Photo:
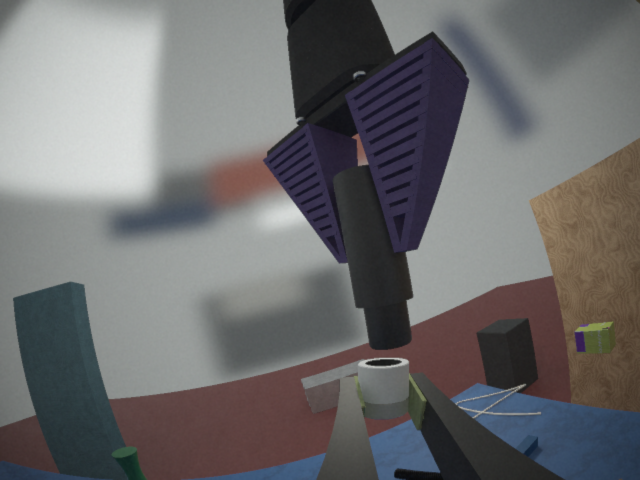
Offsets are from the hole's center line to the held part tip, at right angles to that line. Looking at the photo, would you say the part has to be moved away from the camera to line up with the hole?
Yes
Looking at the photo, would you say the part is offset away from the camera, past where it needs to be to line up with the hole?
No
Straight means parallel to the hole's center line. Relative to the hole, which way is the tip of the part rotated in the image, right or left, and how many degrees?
Right, 7 degrees
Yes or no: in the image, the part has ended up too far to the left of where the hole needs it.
No
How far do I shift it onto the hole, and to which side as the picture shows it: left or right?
3.1 mm to the left
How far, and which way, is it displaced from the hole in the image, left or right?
3.1 mm right
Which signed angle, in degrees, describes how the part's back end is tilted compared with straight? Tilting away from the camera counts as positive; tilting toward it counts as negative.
-7°
